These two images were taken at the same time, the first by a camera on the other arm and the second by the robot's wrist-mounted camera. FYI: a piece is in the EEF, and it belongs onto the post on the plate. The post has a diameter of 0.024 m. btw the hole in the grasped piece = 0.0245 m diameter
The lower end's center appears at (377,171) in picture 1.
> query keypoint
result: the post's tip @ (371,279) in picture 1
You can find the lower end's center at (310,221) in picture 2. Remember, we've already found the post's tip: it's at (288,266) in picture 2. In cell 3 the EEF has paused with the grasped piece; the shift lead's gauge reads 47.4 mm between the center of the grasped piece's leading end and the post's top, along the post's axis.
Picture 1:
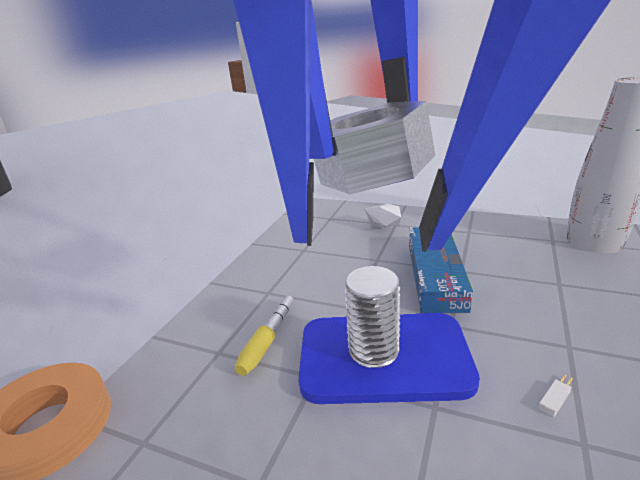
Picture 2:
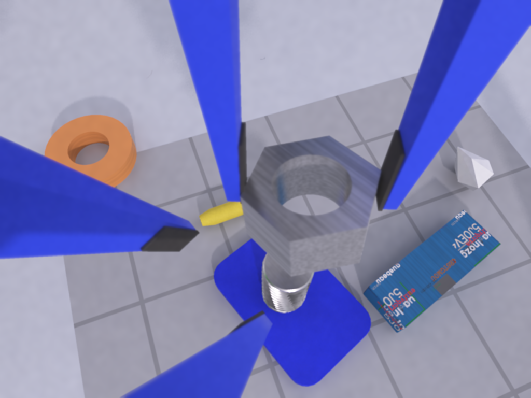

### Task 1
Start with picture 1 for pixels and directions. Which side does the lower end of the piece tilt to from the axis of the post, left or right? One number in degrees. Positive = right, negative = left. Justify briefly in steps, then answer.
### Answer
Lower end at (377,171)
20 mm back along its center line: (365,118)
If it were straight, that would be at (376,117)
The difference has a component of 11.0 px left
At about 2.8 px/mm, that's 11.0 / 2.8 = 3.9 mm
Its top leans asin(3.9 / 20) = 11° that way, so its lower end points right
Answer: 11
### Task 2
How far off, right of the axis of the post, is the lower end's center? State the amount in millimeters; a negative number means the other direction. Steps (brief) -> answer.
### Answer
Lower end at (377,171), post at (371,279)
Gap along the axis ≈ 47.4 mm
Pushed straight on, it lands at (378,275)
Its miss has a component of 7.0 px right
Scale that way ≈ 2.34 px/mm
Offset = 7.0 / 2.34 = 3.0 mm
Answer: 3.0
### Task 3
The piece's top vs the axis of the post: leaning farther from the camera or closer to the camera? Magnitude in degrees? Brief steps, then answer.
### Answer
If it were straight, the piece would be seen about 71° from end-on
It's seen about 73° from end-on
Its top leans 73 - 71 = 2° farther from the camera, so its lower end points closer to the camera
Answer: farther, 2°
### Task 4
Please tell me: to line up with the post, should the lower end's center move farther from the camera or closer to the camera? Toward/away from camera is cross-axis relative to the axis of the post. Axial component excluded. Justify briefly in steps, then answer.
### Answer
Picture 1: lower end at (377,171), post at (371,279)
Picture 2: lower end at (310,221), post at (288,266)
Let g be the gap along the axis, d the offset away from picture 1's camera, and s the offset to the right in picture 1
s ≈ 3.0 mm
In picture 1 it looks 41.2 mm out along the axis: 0.83 g + 0.56 d - 0.01 s = 41.2
In picture 2 it looks 4.4 mm across the axis (right is positive): 0.66 d + 0.75 s = 4.4
Solving: g = 47.5 mm, d = 3.3 mm
Answer: closer
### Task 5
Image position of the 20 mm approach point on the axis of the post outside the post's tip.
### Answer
(370,238)
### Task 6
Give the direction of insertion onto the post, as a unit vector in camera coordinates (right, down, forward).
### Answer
[0.08, 0.88, 0.47]
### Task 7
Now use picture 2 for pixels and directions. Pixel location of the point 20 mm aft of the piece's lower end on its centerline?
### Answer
(311,184)
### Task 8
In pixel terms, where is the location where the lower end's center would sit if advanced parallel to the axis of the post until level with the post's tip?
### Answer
(298,267)
